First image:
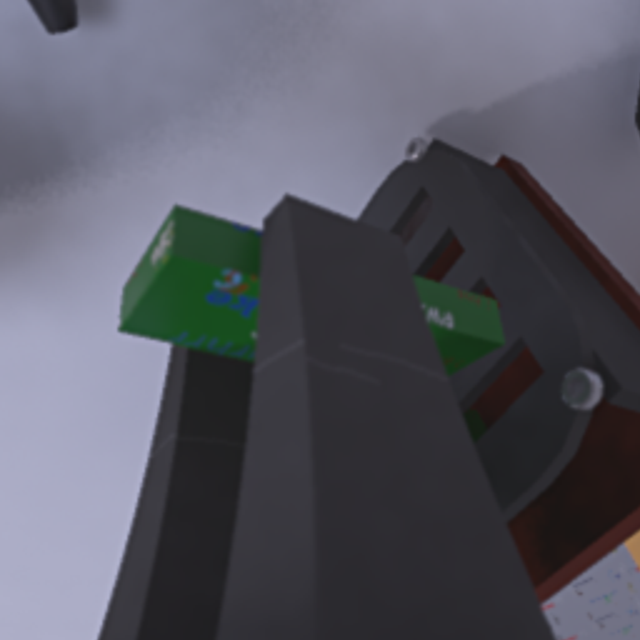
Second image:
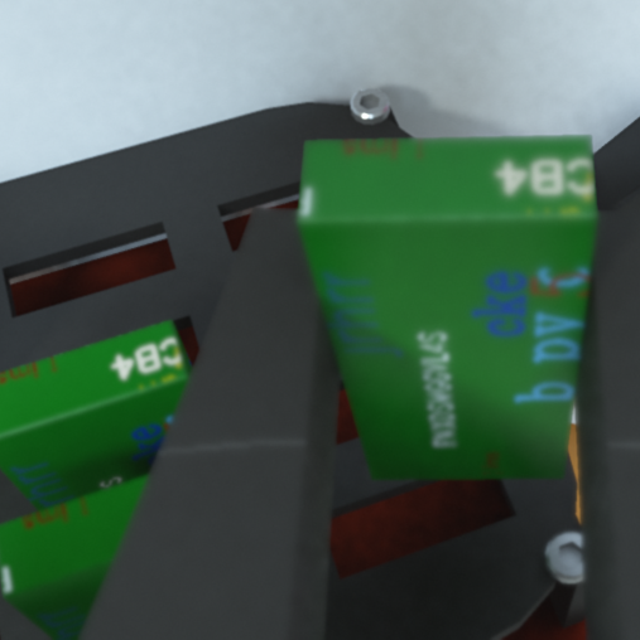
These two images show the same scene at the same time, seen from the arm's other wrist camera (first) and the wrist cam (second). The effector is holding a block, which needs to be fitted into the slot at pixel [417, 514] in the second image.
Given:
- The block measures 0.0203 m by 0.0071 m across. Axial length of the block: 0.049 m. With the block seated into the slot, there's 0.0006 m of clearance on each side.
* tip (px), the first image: (454, 351)
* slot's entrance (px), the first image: (489, 398)
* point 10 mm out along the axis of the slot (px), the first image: (442, 385)
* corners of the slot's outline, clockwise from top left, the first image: (520, 335), (544, 372), (459, 458), (441, 421)
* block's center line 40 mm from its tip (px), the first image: (211, 289)
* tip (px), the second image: (467, 448)
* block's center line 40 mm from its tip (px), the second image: (452, 246)
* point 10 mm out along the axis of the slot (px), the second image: (415, 482)
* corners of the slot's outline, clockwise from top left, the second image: (318, 514), (490, 454), (516, 515), (339, 579)
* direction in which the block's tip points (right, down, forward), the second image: [0.04, 0.50, 0.86]
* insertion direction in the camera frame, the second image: [0.00, 0.52, 0.85]
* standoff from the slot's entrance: 12.2 mm
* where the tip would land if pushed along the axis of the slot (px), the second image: (466, 490)
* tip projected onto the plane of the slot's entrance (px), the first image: (512, 369)
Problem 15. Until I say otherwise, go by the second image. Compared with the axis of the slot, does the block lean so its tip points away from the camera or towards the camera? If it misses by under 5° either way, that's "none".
none
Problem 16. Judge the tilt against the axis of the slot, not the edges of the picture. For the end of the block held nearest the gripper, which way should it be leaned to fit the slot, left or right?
right
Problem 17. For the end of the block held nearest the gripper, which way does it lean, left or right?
left
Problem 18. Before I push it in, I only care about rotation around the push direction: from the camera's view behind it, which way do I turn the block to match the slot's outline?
Counterclockwise
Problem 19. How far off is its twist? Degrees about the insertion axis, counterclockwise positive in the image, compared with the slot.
-21.1
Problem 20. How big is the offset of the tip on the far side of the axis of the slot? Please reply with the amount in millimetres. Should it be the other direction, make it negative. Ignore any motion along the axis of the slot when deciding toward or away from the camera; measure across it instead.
2.8
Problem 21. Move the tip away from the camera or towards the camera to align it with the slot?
towards
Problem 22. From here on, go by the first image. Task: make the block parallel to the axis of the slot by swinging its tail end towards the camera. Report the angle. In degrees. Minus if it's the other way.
1.4
